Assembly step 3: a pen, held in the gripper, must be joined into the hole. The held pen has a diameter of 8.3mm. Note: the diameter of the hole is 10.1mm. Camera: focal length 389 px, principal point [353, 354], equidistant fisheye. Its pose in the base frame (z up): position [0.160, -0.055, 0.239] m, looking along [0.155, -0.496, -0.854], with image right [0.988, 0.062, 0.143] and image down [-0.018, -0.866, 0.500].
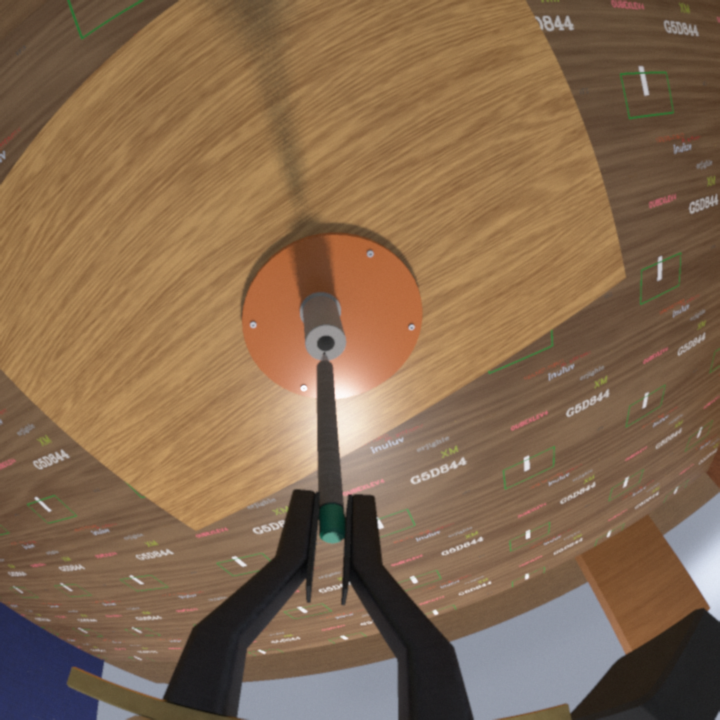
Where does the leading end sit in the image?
[324, 352]

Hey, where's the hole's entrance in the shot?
[325, 343]

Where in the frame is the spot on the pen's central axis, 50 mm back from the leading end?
[326, 413]

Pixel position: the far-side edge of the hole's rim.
[327, 351]

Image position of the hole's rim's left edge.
[316, 344]

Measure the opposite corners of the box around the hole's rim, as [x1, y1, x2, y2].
[316, 335, 334, 351]

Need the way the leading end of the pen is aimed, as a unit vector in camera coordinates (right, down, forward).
[-0.08, -0.51, 0.86]

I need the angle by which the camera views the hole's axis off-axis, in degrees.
29°

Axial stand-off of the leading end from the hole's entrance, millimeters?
12.0 mm

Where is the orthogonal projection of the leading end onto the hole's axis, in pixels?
[327, 354]

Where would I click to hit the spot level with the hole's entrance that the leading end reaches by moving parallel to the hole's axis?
[322, 341]

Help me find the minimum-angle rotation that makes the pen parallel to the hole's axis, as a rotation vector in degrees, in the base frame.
[-1, 4, 0]

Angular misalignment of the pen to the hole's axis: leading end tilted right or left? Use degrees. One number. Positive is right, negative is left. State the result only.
4

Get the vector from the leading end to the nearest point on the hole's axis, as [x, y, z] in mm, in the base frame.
[1.8, -1.1, 0.0]

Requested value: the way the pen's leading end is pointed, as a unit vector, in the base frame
[0.06, 0.01, -1.00]

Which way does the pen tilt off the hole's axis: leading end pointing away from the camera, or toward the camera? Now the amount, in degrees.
0°

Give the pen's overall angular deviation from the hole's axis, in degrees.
4°
